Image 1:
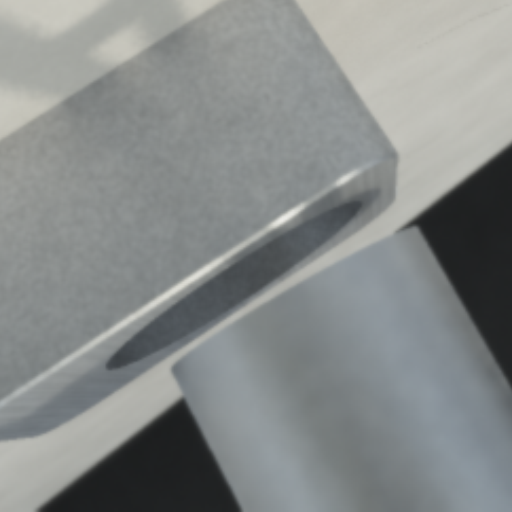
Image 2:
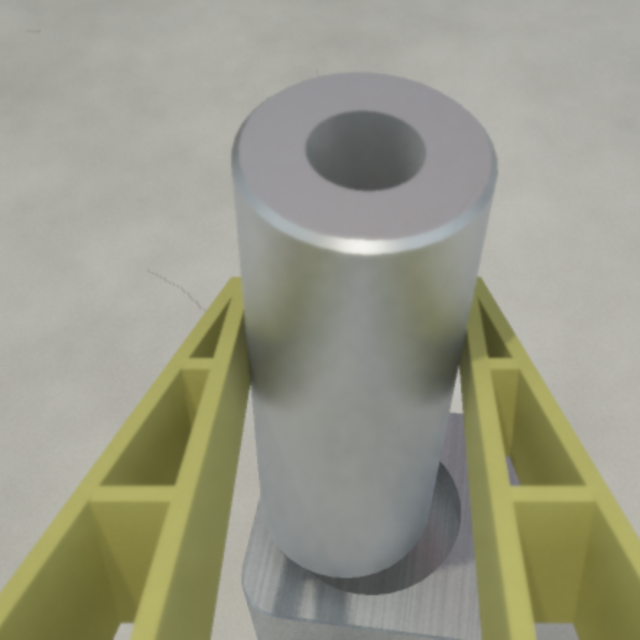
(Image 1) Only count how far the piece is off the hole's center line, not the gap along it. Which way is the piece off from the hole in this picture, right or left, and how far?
Right, 6 mm
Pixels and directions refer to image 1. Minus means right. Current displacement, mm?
-6 mm
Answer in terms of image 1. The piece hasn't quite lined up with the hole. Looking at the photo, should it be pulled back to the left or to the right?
It should be pulled back to the left.
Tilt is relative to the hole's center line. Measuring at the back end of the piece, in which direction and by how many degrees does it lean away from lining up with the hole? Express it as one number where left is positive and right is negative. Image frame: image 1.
+3°
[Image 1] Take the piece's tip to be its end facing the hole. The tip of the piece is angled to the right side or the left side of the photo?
It is angled to the right side.
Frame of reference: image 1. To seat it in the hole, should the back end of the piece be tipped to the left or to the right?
right
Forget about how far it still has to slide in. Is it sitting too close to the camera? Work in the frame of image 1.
Yes
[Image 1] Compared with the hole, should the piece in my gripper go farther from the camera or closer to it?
It should go farther from the camera.
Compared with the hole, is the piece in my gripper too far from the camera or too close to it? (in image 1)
It's too close to the camera.
